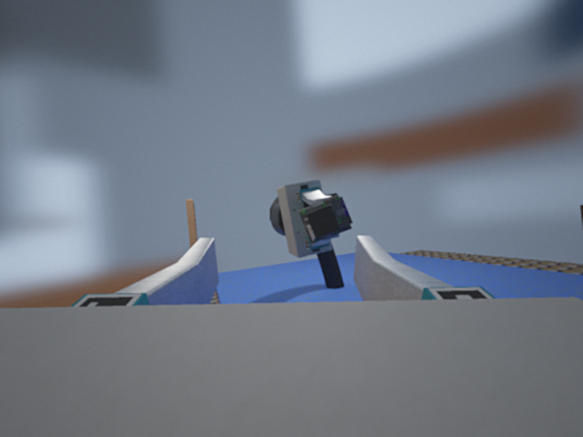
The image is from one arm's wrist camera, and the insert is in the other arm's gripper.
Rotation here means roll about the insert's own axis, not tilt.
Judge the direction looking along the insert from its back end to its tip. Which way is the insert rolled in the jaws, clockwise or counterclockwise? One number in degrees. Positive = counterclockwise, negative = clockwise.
-12
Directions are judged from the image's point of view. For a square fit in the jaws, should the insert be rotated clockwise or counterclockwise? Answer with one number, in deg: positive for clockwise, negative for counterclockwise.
12
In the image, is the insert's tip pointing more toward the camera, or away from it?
toward
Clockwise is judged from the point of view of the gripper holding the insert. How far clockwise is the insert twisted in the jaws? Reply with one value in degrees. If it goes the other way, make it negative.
12
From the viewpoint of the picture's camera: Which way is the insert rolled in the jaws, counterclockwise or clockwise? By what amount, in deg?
counterclockwise, 12°
